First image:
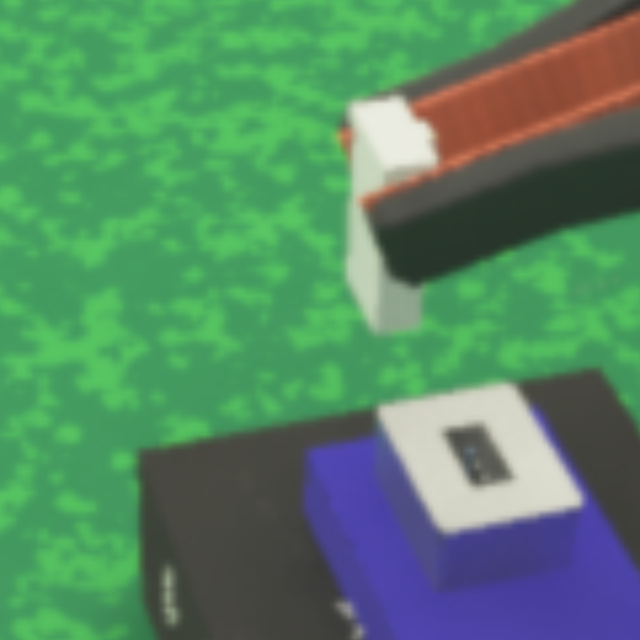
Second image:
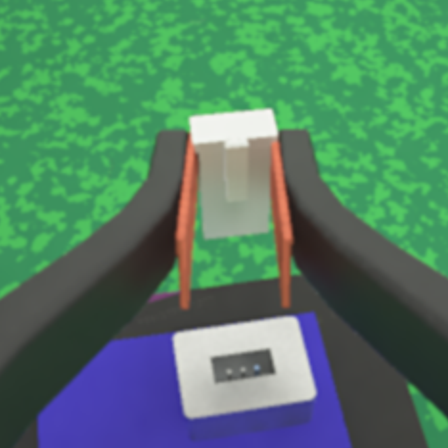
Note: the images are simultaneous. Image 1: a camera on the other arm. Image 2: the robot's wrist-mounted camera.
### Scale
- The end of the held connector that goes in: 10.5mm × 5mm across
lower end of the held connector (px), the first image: (382, 304)
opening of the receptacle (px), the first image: (477, 454)
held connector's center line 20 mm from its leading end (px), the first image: (392, 148)
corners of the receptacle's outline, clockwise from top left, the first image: (439, 429), (483, 421), (517, 480), (472, 489)
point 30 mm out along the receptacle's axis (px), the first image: (499, 243)
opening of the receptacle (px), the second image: (242, 365)
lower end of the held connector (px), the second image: (234, 225)
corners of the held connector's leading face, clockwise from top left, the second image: (201, 217), (264, 210), (268, 233), (204, 240)
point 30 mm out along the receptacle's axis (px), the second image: (241, 262)
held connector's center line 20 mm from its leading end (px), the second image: (233, 135)
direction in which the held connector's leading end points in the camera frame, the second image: [-0.05, 0.66, 0.75]
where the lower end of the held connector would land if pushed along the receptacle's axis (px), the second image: (236, 306)
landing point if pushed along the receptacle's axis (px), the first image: (372, 468)
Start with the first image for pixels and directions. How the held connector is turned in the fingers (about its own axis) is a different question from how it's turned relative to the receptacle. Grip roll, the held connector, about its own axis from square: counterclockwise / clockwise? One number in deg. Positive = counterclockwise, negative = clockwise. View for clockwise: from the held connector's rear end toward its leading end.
7
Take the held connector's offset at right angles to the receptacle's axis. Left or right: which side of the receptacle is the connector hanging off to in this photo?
left
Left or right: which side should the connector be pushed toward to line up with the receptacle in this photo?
right
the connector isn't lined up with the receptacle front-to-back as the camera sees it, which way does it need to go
back, away from the camera
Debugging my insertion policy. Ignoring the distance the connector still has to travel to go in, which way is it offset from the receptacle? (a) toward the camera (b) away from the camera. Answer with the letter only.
a
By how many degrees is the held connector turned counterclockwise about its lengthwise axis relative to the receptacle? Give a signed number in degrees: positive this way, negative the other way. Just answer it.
-2
